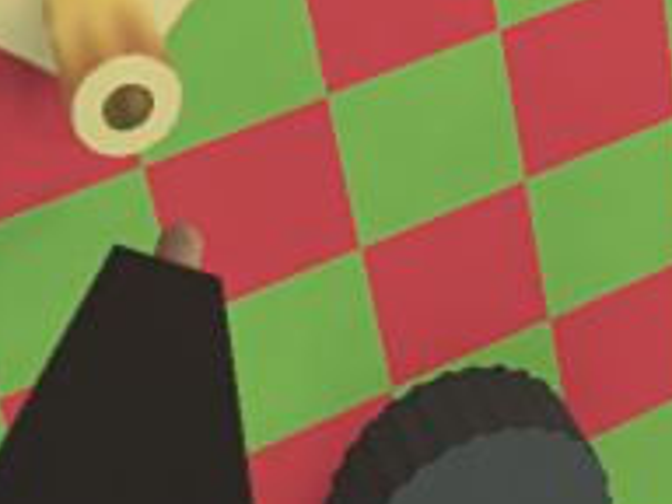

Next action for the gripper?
Swing the held peg's tail end 14° right and 19° away from the camera, pivoting on its tip. Shift the held peg 0.6 mm left and 2.3 mm toward the camera. Then push it straight in.

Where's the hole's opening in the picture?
[127, 107]

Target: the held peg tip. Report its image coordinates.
[179, 243]

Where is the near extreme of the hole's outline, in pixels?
[120, 86]

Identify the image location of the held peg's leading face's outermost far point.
[185, 265]

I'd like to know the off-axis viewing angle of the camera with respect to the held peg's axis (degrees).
25°

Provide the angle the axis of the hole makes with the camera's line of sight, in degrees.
35°

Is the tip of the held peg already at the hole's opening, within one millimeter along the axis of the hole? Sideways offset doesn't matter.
No

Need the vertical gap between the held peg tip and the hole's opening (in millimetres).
25.2 mm

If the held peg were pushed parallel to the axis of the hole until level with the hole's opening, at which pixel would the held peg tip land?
[137, 119]
